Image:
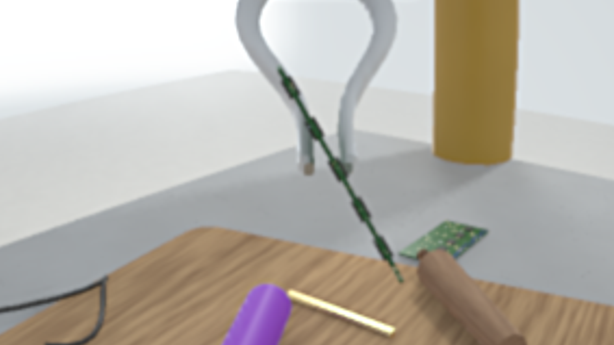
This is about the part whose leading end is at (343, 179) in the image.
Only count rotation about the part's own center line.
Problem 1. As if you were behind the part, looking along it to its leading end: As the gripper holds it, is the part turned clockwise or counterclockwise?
Clockwise

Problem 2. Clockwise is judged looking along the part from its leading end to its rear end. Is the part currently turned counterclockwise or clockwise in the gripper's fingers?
Counterclockwise

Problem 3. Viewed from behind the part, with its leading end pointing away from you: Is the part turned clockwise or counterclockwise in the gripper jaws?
Clockwise

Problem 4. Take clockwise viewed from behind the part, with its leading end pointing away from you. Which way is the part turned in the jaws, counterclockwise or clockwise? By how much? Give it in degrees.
29° clockwise
